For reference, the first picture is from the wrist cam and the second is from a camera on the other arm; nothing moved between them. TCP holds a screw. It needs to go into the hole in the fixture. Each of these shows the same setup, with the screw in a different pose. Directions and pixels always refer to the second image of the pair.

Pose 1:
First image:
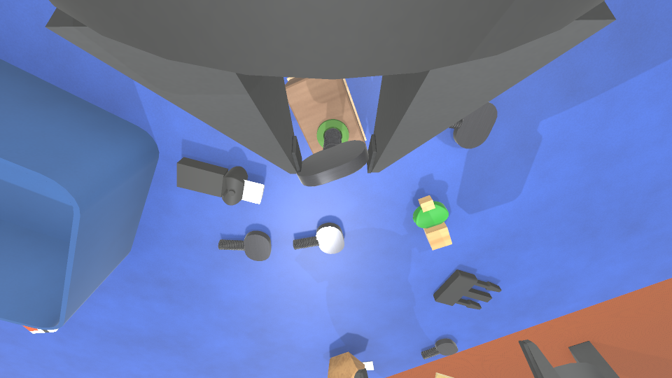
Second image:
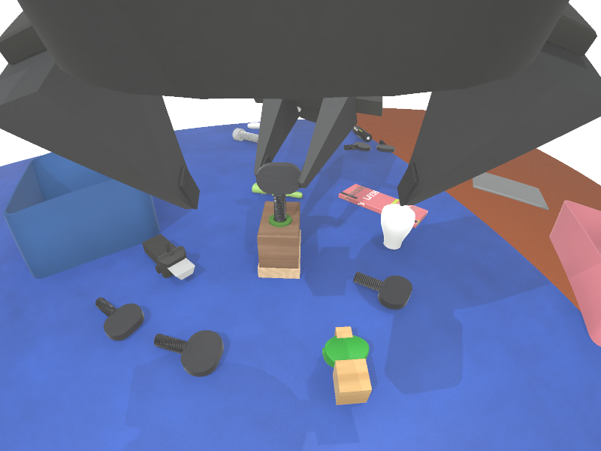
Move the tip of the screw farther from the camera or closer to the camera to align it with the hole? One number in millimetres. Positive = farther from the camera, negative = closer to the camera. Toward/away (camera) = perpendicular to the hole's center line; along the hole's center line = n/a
0
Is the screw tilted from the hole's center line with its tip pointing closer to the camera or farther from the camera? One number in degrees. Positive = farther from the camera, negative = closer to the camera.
0
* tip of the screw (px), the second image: (280, 218)

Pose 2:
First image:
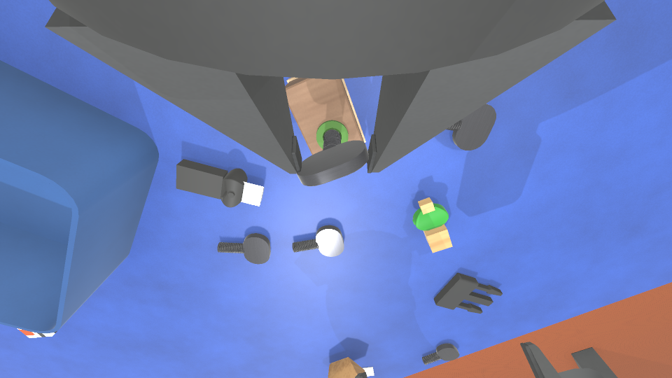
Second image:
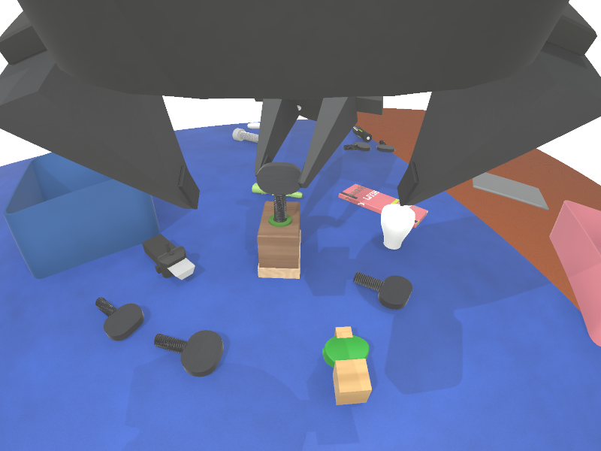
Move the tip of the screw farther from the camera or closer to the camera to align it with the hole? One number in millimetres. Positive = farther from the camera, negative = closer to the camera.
0
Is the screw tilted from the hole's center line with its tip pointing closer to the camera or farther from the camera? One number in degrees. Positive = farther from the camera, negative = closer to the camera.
0
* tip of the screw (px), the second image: (280, 218)

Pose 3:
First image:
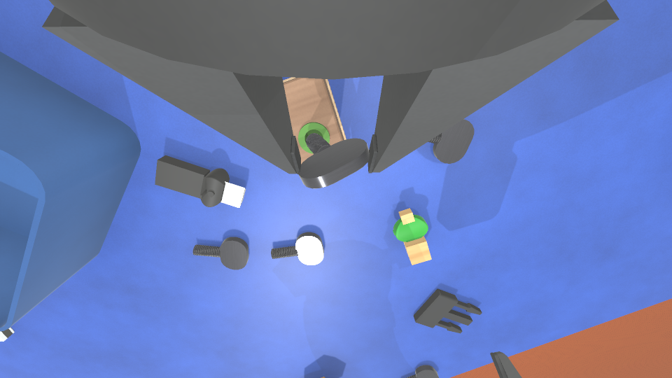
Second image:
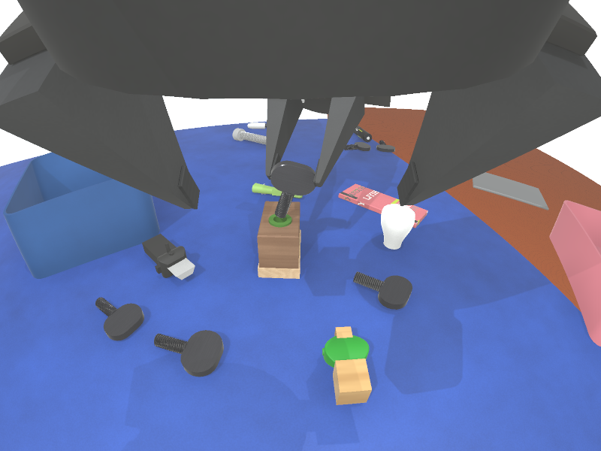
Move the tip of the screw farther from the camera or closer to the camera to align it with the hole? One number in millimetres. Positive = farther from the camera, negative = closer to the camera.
0
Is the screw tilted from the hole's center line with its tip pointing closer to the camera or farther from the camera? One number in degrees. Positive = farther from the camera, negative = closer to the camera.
9
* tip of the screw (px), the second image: (280, 214)

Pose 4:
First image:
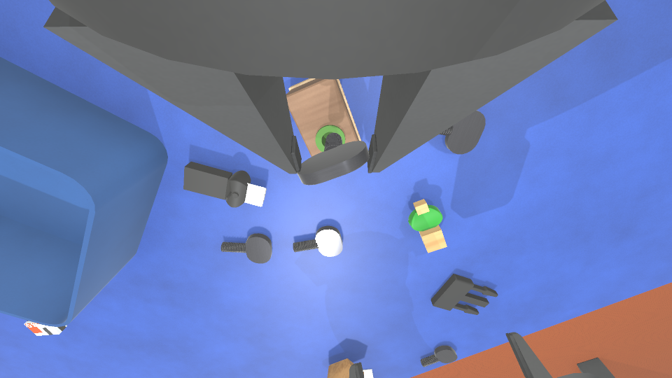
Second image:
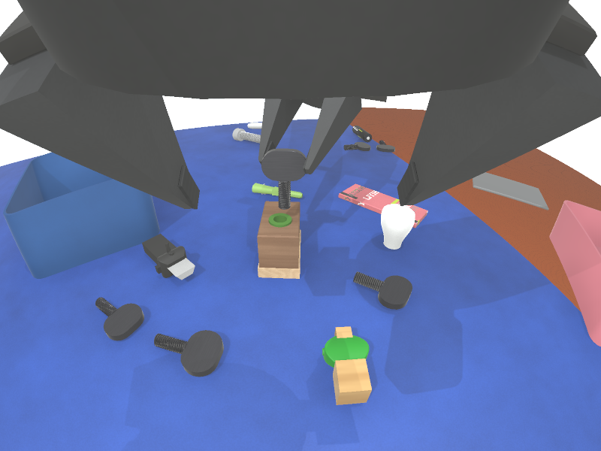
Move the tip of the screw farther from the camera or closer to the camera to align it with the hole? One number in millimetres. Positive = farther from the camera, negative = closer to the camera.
-2
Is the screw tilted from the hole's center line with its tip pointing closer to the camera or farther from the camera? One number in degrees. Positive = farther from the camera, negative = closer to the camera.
-2
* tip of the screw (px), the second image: (284, 206)
